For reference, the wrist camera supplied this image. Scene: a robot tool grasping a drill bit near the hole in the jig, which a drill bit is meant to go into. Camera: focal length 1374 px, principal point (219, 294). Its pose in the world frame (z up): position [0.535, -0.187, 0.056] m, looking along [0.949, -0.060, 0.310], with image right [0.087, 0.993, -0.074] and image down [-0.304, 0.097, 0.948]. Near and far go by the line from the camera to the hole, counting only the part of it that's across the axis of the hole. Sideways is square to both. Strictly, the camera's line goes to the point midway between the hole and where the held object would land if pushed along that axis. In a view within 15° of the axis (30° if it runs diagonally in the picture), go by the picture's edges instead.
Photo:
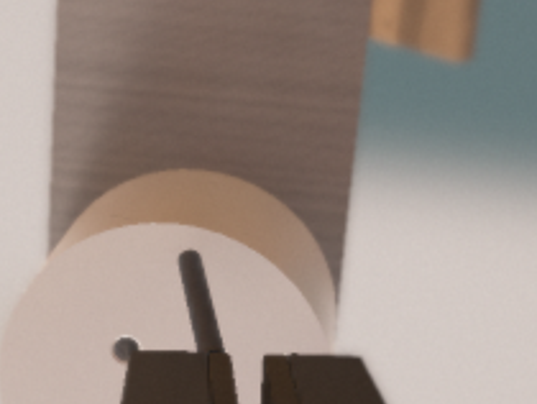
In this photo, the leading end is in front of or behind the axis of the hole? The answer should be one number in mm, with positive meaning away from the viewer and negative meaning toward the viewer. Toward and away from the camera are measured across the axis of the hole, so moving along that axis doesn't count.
-16
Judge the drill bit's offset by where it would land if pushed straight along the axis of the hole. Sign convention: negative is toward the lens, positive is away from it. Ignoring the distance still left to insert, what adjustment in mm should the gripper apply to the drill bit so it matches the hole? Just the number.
16
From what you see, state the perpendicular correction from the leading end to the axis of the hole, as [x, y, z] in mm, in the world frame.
[0.0, -7.8, 14.1]
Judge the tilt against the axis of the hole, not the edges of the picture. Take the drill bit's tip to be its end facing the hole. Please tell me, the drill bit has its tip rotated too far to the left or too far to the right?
Too far to the left.
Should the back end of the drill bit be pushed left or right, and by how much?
Left, 15°
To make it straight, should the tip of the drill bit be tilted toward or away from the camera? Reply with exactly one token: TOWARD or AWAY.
AWAY
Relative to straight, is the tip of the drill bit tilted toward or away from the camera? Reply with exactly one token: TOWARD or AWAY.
TOWARD
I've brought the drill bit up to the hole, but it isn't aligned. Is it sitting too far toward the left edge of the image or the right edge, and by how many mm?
The right edge, 3 mm
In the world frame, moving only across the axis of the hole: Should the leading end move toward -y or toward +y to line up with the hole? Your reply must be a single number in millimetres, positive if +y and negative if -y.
-8
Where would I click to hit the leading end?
(189, 259)
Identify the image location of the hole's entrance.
(126, 350)
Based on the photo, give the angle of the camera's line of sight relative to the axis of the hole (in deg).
22
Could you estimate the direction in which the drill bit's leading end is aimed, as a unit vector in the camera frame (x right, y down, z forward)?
[-0.13, -0.48, 0.87]
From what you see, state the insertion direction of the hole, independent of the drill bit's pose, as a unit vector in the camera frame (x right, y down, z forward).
[0.09, -0.30, 0.95]
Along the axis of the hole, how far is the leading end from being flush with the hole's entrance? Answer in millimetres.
2 mm
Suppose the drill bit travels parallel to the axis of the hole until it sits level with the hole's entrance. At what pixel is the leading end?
(191, 254)
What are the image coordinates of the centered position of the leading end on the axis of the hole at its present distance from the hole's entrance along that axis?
(123, 356)
